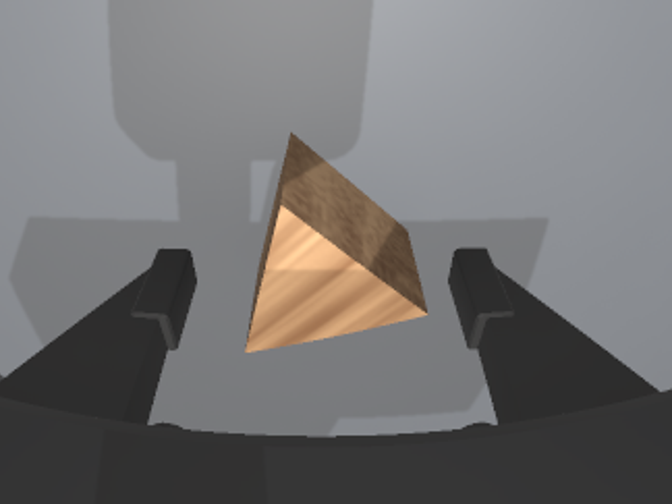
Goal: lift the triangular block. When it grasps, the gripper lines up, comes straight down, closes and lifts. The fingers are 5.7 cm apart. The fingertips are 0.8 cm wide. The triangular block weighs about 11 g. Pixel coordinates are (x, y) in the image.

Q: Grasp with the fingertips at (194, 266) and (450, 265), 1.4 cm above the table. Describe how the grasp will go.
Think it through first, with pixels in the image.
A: Way in: clear.
The fingers overlap it by 1.5 cm from their tips.
Width at the pads: 3.5 cm
Once gripped, the pads press on it about 5° from head-on.
Weight: about 11 g
Center of mass: (318, 252), 0.8 cm horizontally from the middle of where it's gripped
The pads can hold that.
Answer: It's held firmly, and lifts cleanly.
